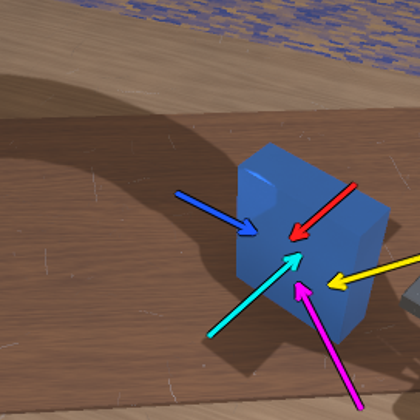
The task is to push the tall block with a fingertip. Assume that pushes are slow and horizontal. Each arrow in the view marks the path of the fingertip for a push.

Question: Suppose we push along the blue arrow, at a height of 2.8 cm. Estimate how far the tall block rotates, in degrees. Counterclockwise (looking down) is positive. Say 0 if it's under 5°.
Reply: 0
